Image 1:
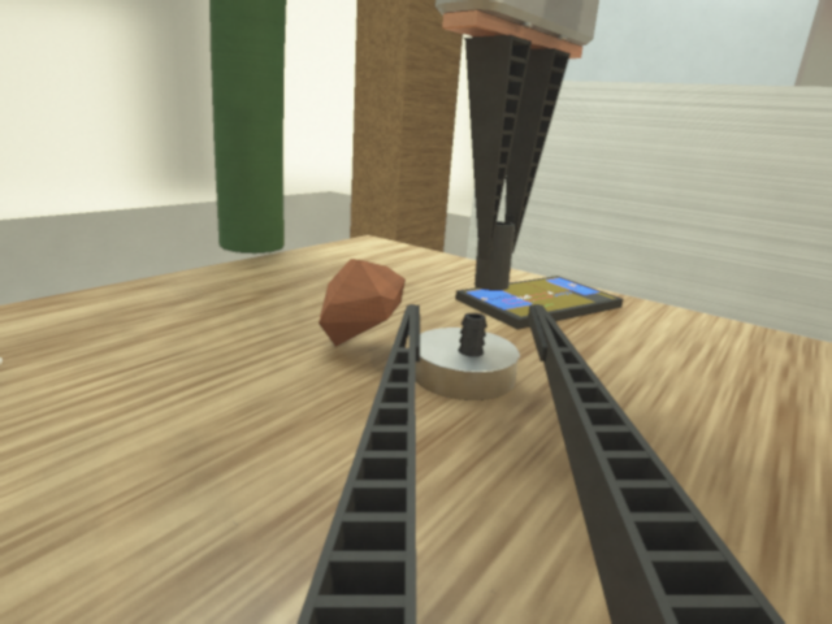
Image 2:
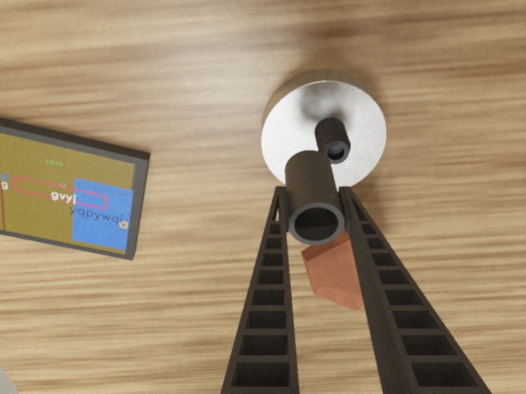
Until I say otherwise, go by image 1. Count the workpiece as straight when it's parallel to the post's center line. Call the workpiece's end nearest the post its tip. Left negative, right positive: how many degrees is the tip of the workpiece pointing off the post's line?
2°
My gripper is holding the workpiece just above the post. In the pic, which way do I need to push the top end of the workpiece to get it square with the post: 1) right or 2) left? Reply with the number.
1
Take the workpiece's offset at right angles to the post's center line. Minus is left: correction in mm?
-6.8 mm
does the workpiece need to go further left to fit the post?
yes
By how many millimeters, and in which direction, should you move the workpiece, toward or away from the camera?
11.3 mm toward the camera
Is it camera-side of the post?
No.
